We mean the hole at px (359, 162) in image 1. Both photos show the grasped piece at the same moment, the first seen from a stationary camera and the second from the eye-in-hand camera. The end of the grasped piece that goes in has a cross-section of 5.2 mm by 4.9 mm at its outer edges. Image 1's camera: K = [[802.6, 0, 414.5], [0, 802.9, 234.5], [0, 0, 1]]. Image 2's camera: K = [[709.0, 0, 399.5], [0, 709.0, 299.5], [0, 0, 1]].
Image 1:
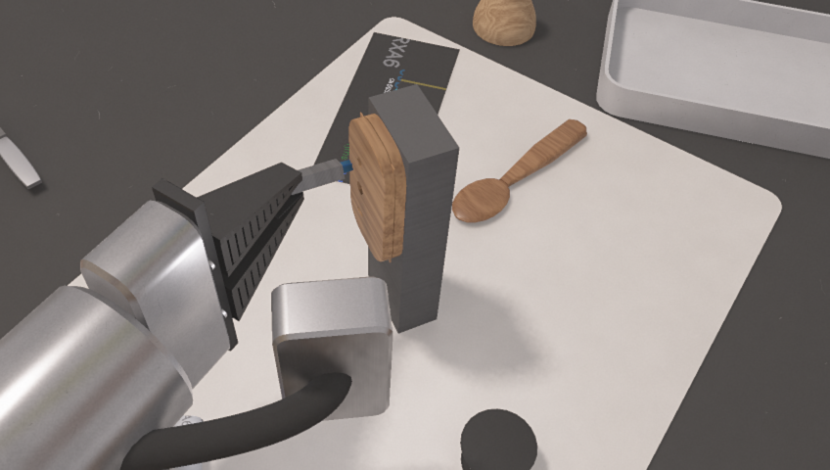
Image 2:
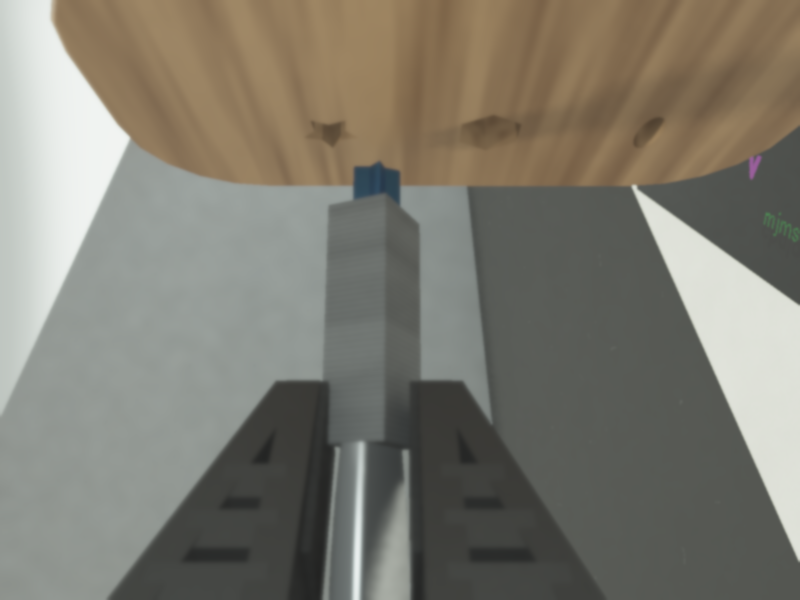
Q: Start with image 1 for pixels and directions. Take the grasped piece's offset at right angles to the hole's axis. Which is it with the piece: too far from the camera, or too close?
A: Too far from the camera, 6 mm.
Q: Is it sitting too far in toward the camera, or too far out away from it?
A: Too far out away from it
